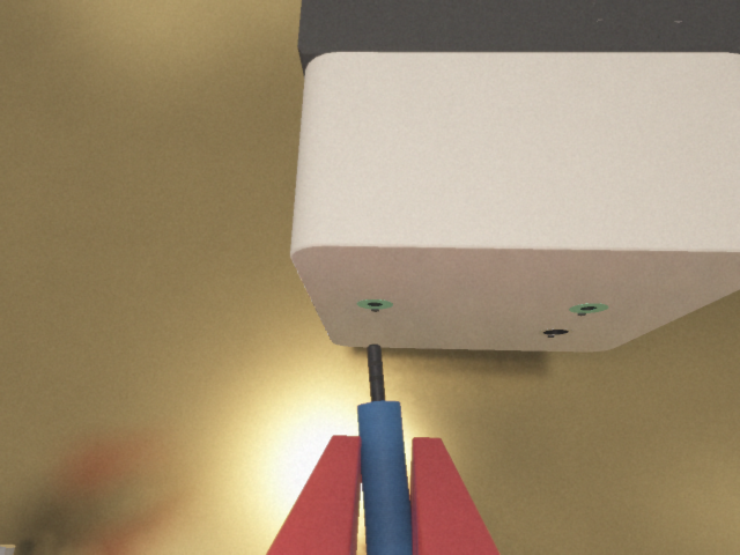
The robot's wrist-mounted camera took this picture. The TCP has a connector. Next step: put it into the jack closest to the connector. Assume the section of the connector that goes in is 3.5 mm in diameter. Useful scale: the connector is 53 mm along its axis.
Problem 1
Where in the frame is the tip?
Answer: [373, 345]

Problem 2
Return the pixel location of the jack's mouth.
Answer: [374, 304]

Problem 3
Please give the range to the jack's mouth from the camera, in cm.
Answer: 12.9 cm

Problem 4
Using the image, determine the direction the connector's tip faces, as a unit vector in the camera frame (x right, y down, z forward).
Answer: [-0.08, -0.92, 0.37]

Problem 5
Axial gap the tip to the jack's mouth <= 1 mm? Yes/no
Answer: No

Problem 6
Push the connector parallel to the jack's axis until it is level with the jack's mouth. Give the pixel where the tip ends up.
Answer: [374, 304]

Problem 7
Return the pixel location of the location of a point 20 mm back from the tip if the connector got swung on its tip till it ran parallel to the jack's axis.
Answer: [371, 432]

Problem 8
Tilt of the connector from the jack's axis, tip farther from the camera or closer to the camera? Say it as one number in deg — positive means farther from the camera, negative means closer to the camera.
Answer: 3

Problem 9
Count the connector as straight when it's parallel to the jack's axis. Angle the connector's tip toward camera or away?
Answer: toward

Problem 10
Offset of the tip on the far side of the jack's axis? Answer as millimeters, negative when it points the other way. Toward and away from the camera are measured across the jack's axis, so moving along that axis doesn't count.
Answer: 0

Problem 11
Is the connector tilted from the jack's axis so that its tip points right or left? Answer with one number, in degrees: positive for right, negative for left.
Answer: -6
